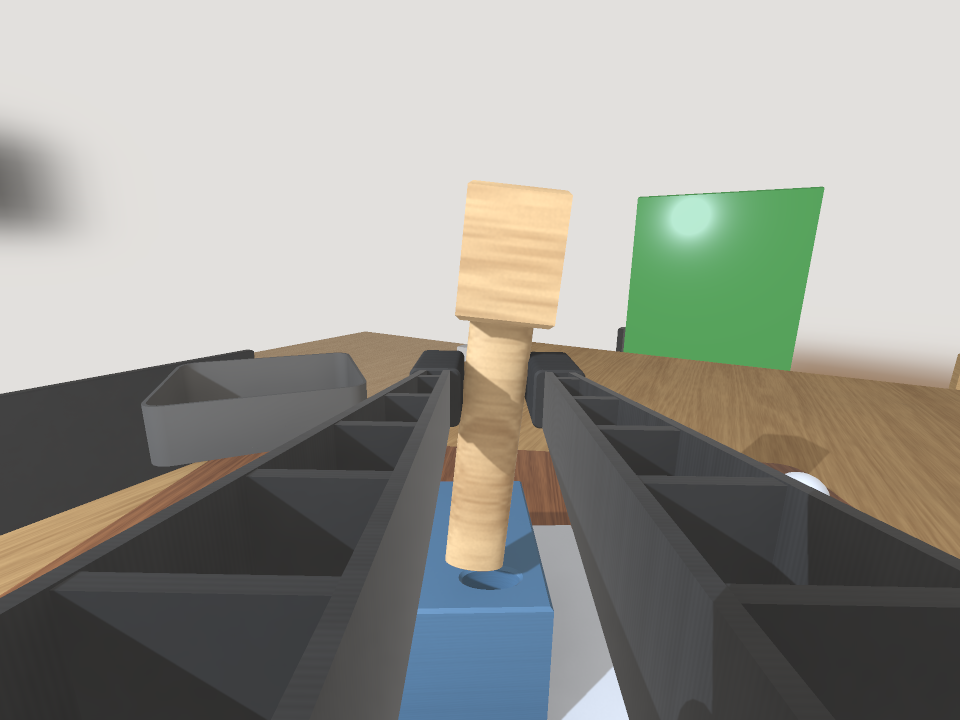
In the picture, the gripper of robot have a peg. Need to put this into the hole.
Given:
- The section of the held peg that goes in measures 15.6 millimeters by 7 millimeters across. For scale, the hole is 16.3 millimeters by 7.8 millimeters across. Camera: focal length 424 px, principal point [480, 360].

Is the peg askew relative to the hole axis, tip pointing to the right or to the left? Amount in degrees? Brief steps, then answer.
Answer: Tip at [473, 563]
50 mm back along its center line: [494, 383]
If it were straight, that would be at [476, 385]
The difference has a component of 18.7 px to the right
At about 4.08 px/mm, that's 18.7 / 4.08 = 4.6 mm
Its top leans asin(4.6 / 50) = 5° that way, so its tip points to the left
So: left, 5°
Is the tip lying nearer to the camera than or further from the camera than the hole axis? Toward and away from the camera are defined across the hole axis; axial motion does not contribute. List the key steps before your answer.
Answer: Tip at [473, 563], hole at [490, 576]
Gap along the axis ≈ 7.1 mm
Pushed straight in, it lands at [473, 585]
Its miss has a component of 9.3 px nearer to the camera
Scale that way ≈ 2.66 px/mm
Offset = 9.3 / 2.66 = 3.5 mm
So: nearer
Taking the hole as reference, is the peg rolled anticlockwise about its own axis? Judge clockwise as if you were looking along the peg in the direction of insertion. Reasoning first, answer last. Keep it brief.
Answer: Across its tip, its midline runs from [445, 560] to [501, 566]
Matched to the hole, that would run from [445, 561] to [501, 565]
So it's rolled about 2° clockwise
So: no
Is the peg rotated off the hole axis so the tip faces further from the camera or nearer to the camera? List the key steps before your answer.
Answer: If it were straight, the peg would be seen about 51° from end-on
It's seen about 54° from end-on
Its top leans 54 - 51 = 3° further from the camera, so its tip points nearer to the camera
So: nearer
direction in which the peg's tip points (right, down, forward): [-0.11, 0.98, 0.17]
